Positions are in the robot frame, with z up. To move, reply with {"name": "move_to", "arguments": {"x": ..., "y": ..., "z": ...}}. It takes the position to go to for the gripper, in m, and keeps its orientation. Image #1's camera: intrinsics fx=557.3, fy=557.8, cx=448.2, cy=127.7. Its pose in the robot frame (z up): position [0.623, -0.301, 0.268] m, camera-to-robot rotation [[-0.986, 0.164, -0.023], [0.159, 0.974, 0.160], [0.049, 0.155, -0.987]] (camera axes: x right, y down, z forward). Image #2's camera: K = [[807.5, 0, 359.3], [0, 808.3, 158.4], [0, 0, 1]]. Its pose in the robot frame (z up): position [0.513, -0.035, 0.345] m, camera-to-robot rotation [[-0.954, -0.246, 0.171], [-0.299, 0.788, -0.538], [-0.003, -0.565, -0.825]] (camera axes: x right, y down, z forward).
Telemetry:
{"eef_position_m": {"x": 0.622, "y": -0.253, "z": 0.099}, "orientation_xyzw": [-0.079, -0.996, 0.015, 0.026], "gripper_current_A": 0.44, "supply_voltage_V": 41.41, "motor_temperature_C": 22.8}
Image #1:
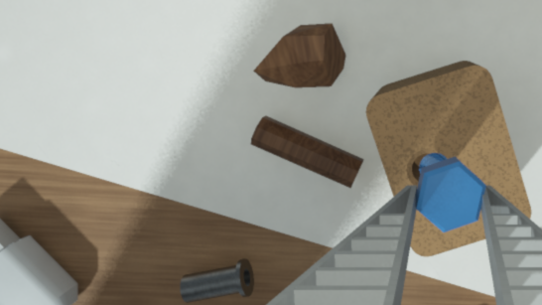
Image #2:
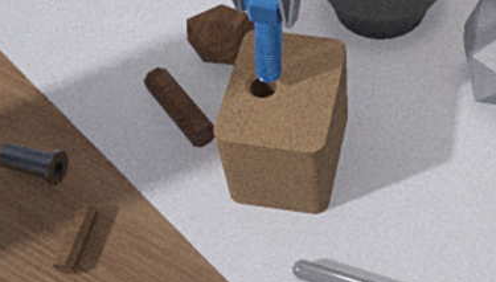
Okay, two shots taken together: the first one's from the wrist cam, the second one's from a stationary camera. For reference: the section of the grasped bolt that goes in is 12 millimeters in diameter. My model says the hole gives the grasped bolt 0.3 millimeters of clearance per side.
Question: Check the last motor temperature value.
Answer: 22.8 C
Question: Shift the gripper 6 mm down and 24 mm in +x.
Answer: {"name": "move_to", "arguments": {"x": 0.646, "y": -0.253, "z": 0.093}}
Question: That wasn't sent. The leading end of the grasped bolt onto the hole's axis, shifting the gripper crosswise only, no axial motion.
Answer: {"name": "move_to", "arguments": {"x": 0.625, "y": -0.251, "z": 0.099}}
